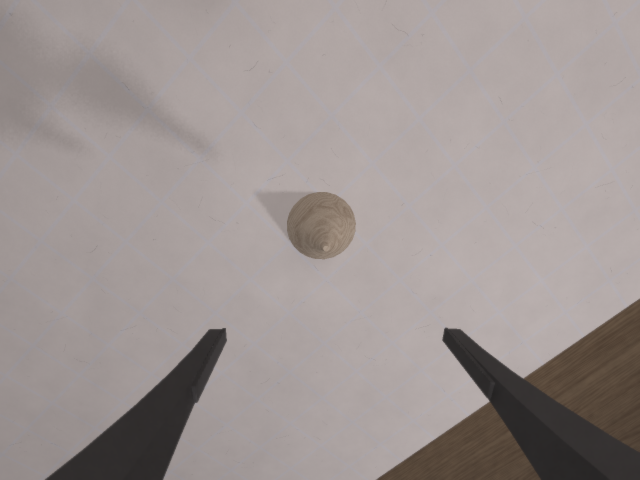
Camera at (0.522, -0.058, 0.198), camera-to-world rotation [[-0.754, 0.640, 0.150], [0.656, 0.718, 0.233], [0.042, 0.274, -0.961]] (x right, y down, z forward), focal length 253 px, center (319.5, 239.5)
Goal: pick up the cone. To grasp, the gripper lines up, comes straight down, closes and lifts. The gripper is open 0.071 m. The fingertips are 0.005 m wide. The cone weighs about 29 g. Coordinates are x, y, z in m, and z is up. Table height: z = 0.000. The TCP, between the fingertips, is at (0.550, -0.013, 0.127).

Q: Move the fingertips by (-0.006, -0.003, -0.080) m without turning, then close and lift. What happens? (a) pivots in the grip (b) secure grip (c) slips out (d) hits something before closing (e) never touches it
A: b

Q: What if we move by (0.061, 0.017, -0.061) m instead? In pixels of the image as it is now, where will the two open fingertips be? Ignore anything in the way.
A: (208, 348) and (326, 347)

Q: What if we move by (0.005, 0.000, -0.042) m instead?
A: (247, 284) and (392, 285)

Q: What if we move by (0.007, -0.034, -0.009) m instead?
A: (141, 263) and (357, 265)

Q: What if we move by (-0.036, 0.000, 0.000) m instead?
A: (311, 263) and (539, 265)
